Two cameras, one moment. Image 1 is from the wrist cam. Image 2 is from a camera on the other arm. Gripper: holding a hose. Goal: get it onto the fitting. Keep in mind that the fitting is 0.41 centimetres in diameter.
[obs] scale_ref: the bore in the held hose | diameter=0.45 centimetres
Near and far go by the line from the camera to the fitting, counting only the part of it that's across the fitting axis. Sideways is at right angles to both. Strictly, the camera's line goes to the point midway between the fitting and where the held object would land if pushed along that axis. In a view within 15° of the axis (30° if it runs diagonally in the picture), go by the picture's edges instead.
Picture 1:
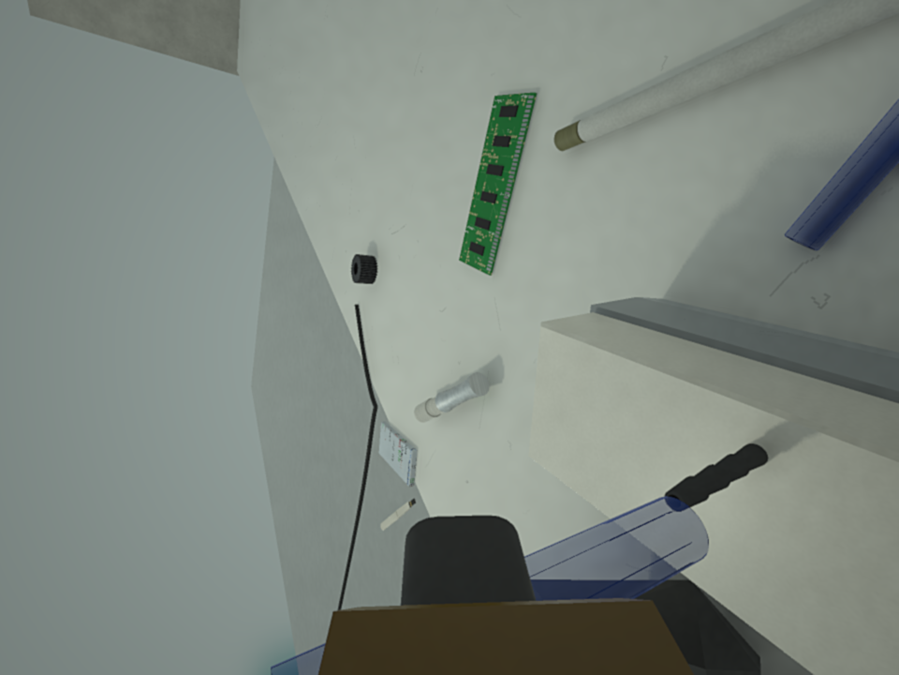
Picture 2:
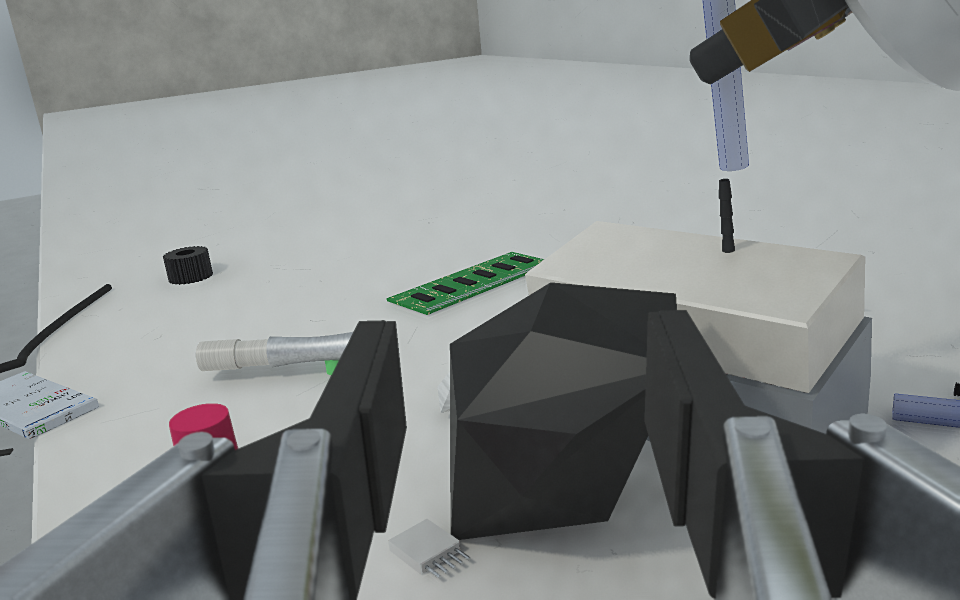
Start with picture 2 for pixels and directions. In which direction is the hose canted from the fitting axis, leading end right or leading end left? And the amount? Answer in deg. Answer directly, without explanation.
2° right
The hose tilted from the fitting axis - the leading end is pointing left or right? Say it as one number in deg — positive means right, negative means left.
2
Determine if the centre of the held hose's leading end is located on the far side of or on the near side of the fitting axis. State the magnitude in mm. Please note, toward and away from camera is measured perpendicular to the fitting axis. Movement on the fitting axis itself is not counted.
1.5 mm to the near side
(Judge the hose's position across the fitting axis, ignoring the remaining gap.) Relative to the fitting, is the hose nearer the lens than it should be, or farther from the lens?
Nearer
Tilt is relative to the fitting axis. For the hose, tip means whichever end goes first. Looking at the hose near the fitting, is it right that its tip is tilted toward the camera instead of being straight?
Yes
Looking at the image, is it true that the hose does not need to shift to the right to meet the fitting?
Yes
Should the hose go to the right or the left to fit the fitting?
It should go to the left.
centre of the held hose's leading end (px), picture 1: (678, 528)
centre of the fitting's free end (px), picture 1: (674, 501)
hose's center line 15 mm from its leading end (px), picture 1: (601, 566)
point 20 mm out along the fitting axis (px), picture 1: (582, 554)
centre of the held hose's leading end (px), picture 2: (734, 166)
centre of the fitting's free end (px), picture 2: (724, 180)
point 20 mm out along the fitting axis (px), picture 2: (720, 118)
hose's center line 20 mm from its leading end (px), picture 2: (728, 102)
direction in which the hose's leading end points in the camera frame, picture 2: [0.21, 0.89, 0.40]
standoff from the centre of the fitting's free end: 4.7 mm
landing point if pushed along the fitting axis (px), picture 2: (735, 181)
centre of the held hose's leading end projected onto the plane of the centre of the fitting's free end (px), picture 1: (697, 515)
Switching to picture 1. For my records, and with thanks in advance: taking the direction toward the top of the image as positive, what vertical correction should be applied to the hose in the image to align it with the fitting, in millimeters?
+3.1 mm
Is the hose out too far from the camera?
No
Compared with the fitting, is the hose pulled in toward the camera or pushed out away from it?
Pulled in
